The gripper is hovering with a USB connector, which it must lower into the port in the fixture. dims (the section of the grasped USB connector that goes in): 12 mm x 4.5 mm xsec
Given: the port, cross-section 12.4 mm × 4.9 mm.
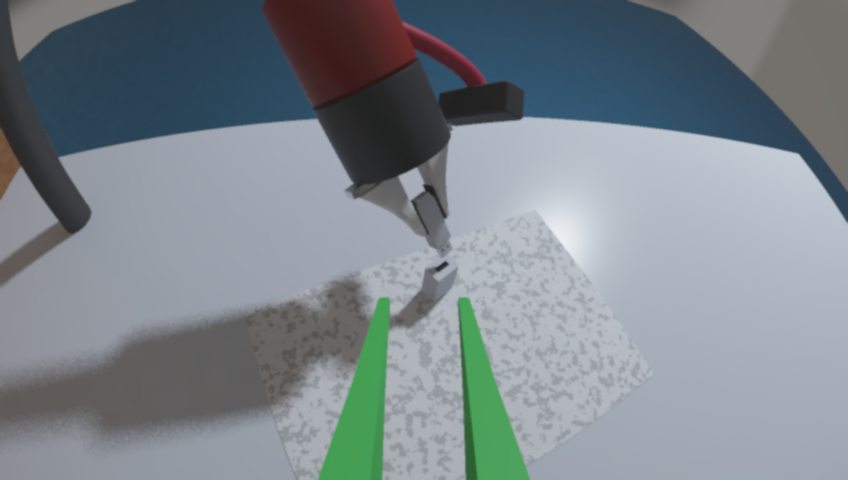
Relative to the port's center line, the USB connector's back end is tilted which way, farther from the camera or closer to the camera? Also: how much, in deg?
13° farther
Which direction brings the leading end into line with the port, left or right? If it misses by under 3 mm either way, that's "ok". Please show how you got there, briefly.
Leading end at [446, 253], port at [442, 266]
Gap along the axis ≈ 12.6 mm
Pushed straight in, it lands at [444, 261]
Its miss has a component of 0.8 px right
Scale that way ≈ 1.25 px/mm
Offset = 0.8 / 1.25 = 0.6 mm
So: ok
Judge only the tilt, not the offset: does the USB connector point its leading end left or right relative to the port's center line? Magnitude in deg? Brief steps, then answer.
Leading end at [446, 253]
50 mm back along its center line: [421, 200]
If it were straight, that would be at [455, 210]
The difference has a component of 36.8 px left
At about 1.45 px/mm, that's 36.8 / 1.45 = 25.4 mm
Its back end leans asin(25.4 / 50) = 31° that way, so its leading end points right
So: 31° right
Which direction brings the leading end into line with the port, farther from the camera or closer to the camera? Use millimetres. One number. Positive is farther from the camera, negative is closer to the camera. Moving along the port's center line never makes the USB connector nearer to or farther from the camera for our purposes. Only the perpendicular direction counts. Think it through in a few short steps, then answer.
Leading end at [446, 253], port at [442, 266]
Gap along the axis ≈ 12.6 mm
Pushed straight in, it lands at [444, 261]
Its miss has a component of 5.0 px farther from the camera
Scale that way ≈ 1.04 px/mm
Offset = 5.0 / 1.04 = 4.8 mm
So: -4.8
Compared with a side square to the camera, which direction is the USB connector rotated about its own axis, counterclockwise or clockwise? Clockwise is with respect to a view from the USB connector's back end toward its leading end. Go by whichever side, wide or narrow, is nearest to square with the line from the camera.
counterclockwise
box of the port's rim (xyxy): [434, 260, 449, 272]
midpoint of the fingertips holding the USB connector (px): [433, 224]
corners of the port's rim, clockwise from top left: [434, 268], [445, 260], [449, 264], [438, 272]
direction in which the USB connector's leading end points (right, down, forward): [0.38, 0.76, 0.52]
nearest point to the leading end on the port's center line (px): [444, 257]
